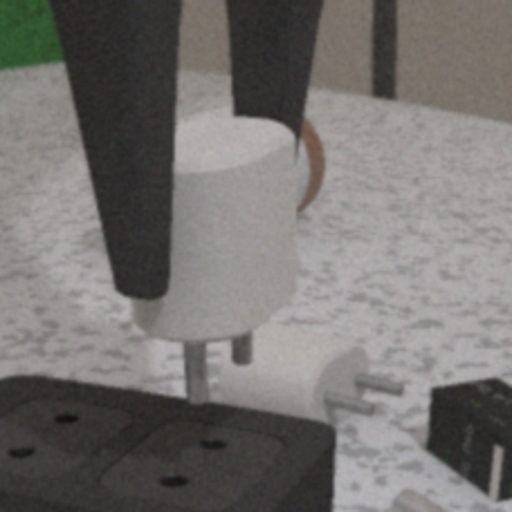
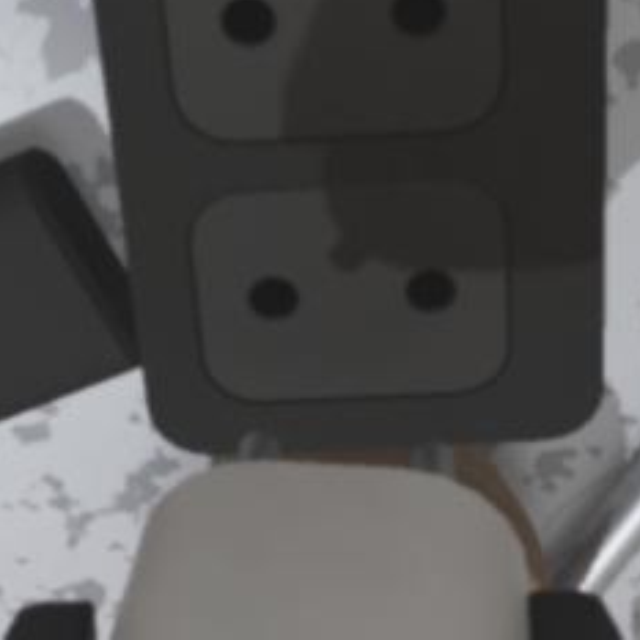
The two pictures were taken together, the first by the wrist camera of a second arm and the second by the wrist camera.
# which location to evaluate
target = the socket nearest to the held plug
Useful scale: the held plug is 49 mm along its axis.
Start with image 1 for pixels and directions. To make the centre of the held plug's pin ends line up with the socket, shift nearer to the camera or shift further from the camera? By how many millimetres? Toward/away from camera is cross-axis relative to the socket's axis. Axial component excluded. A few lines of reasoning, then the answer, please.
Image 1: tip at (220, 381), socket at (194, 461)
Image 2: tip at (347, 449), socket at (352, 295)
Let g be the gap along the axis, d the offset away from image 1's camera, and s the offset to the right in image 1
s ≈ 5.6 mm
In image 1 it looks 15.9 mm out along the axis: 0.9 g + 0.44 d - 0.01 s = 15.9
In image 2 it looks -0.2 mm across the axis (right is positive): 0.87 d + 0.49 s = -0.2
Solving: g = 19.4 mm, d = -3.4 mm
=> 3.4 mm further
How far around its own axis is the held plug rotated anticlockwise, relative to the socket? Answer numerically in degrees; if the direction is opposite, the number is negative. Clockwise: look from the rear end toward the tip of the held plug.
-4
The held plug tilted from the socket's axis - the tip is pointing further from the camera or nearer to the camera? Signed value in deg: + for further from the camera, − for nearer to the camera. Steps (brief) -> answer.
If it were straight, the held plug would be seen about 68° from end-on
It's seen about 64° from end-on
Its rear end leans 68 - 64 = 4° nearer to the camera, so its tip points further from the camera
=> 4
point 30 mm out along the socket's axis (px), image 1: (191, 325)
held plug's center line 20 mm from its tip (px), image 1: (216, 287)
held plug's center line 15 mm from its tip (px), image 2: (334, 552)
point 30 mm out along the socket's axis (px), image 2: (349, 468)
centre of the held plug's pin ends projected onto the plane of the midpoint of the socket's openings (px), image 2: (349, 341)
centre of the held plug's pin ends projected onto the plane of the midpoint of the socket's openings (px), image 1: (221, 468)
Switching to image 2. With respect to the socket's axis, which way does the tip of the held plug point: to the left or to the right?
right
